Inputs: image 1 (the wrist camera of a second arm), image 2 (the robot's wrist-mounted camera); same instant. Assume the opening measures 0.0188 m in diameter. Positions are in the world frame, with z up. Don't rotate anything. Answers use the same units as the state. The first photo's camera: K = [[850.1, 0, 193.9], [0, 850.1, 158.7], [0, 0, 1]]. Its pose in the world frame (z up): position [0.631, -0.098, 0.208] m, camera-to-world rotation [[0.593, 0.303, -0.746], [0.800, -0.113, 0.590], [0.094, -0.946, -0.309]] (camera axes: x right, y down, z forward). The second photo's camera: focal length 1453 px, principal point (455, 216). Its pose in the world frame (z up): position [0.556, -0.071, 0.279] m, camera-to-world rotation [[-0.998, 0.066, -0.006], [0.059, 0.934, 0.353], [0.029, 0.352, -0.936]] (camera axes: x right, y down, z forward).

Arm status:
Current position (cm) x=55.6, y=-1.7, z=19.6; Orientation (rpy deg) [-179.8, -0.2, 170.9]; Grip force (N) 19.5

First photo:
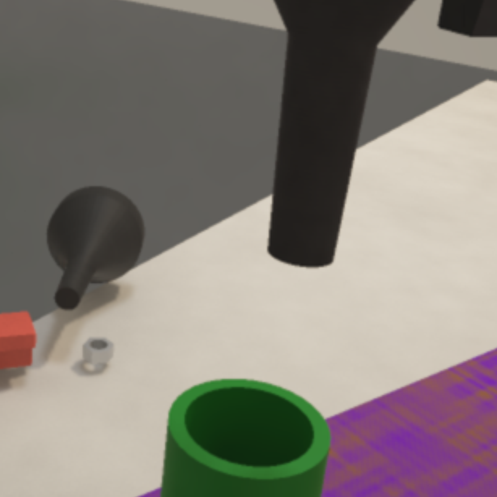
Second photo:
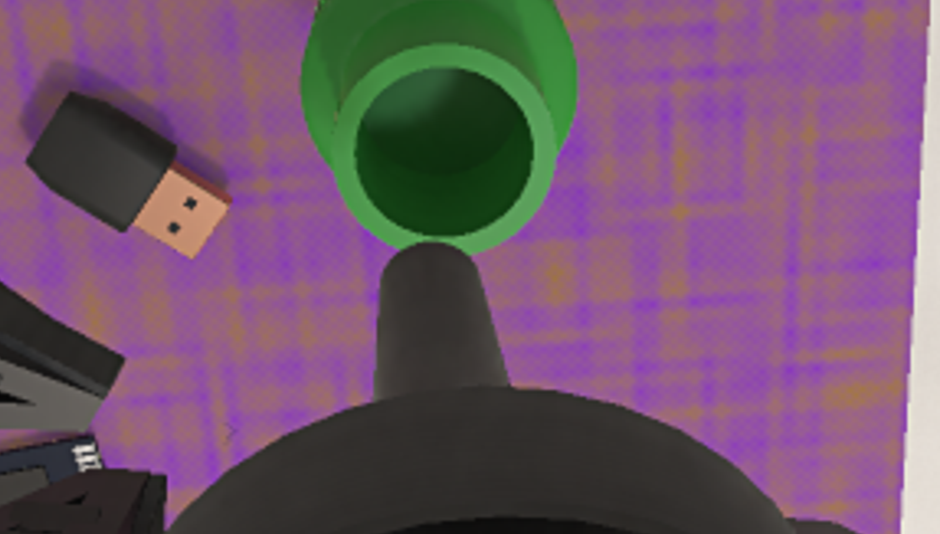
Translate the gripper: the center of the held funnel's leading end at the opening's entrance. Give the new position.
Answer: x=55.4, y=-2.0, z=16.9
